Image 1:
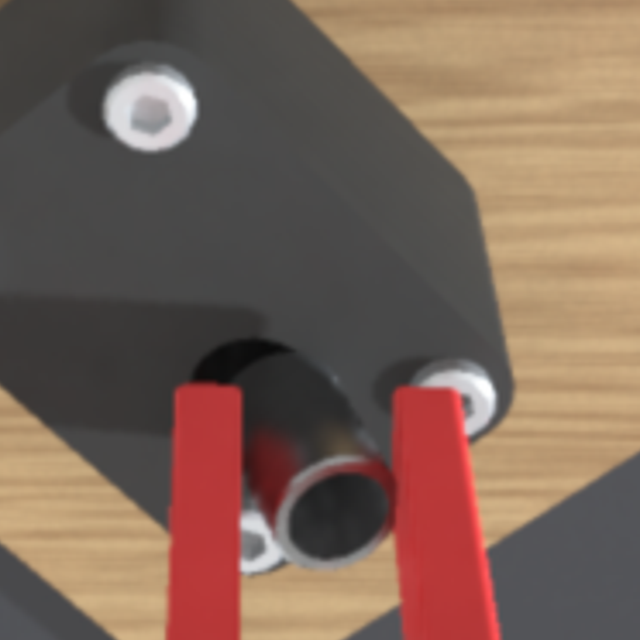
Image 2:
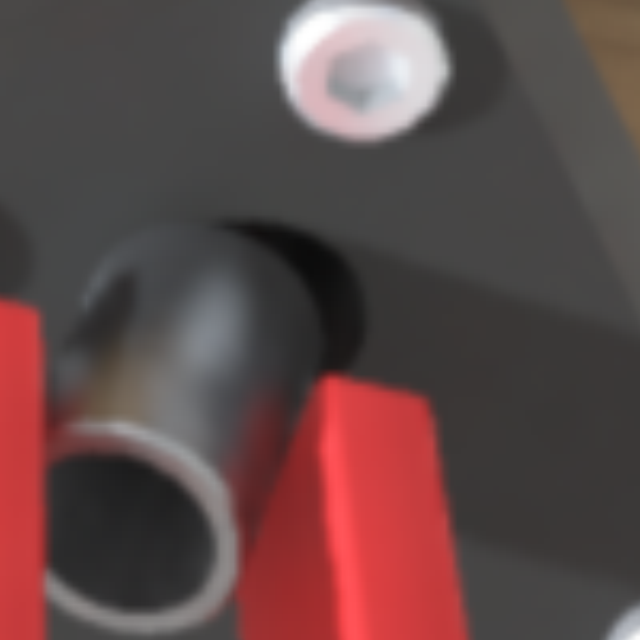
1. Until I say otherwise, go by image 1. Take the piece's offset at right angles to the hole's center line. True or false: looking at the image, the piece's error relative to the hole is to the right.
True

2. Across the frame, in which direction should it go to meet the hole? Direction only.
left

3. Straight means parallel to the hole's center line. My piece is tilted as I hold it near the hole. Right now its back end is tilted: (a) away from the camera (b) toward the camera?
b

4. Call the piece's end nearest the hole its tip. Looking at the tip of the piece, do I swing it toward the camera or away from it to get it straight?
Toward

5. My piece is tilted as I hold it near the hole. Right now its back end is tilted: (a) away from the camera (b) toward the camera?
b

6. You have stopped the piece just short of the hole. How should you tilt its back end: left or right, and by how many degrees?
Left, 16°

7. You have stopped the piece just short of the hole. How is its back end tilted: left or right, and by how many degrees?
Right, 16°

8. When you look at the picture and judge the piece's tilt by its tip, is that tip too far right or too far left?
The tip is too far left.
